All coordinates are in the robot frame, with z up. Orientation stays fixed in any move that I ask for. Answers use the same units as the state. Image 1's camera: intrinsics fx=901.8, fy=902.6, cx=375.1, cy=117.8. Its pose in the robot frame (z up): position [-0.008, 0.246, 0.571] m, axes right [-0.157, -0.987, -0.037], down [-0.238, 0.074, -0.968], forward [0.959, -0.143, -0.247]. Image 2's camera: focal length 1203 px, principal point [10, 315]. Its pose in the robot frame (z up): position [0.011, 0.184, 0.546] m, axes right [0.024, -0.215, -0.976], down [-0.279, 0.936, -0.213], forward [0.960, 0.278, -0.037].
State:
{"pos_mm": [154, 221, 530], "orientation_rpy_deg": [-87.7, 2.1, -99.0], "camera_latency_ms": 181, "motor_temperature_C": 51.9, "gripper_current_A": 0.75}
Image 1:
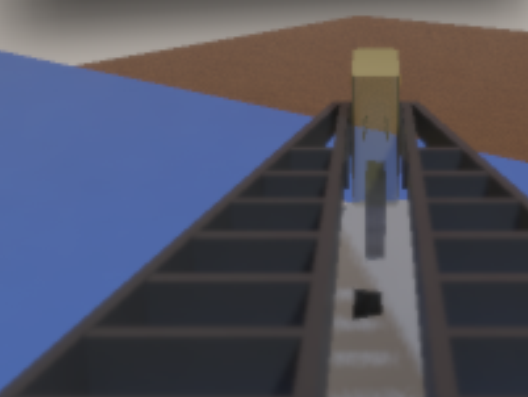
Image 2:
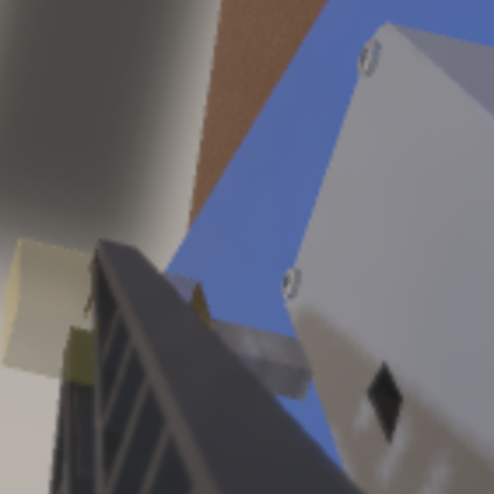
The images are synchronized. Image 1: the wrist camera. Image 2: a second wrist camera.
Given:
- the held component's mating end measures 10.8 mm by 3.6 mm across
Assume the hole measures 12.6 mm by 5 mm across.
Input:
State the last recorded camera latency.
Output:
181 ms
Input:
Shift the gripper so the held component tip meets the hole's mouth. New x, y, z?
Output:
[155, 223, 519]
